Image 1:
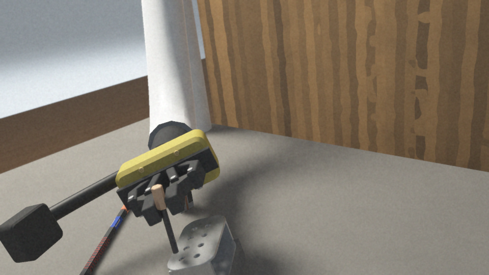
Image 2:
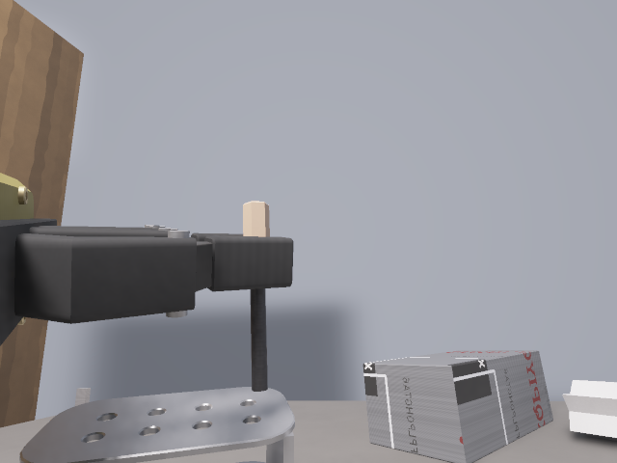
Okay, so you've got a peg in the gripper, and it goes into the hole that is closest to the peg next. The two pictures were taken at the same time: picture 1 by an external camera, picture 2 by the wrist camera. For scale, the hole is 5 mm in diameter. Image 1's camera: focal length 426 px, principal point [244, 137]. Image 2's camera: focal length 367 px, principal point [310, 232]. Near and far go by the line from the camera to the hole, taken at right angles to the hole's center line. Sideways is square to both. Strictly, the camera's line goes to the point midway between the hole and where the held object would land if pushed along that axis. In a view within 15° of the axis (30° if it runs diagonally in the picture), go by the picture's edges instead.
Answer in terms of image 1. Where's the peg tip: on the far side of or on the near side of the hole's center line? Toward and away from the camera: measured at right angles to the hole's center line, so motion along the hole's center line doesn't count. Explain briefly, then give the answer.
Image 1: leading end at [175, 251], hole at [182, 258]
Image 2: leading end at [259, 389], hole at [251, 419]
Let g be the gap along the axis, d the offset away from image 1's camera, and s the offset to the right in image 1
s ≈ -2.0 mm
In image 1 it looks 6.8 mm out along the axis: 0.87 g + 0.49 d = 6.8
In image 2 it looks 2.4 mm across the axis (right is positive): -0.82 d - 0.57 s = 2.4
Solving: g = 8.7 mm, d = -1.5 mm
=> near side
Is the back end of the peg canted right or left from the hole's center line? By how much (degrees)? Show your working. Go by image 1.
Leading end at [175, 251]
50 mm back along its center line: [158, 194]
If it were straight, that would be at [150, 196]
The difference has a component of 8.3 px right
At about 1.4 px/mm, that's 8.3 / 1.4 = 5.9 mm
Its back end leans asin(5.9 / 50) = 7° that way, so its leading end points left
=> 7° right
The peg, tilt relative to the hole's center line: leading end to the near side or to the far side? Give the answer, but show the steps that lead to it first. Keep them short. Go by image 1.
If it were straight, the peg would be seen about 62° from end-on
It's seen about 59° from end-on
Its back end leans 62 - 59 = 3° to the near side, so its leading end points to the far side
=> far side
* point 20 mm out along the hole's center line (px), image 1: [172, 237]
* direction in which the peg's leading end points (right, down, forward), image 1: [0.20, 0.93, 0.32]
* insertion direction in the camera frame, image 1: [0.32, 0.90, 0.31]
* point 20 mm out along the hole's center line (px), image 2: [251, 350]
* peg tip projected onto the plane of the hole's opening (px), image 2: [259, 420]
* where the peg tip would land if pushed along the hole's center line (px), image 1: [180, 261]
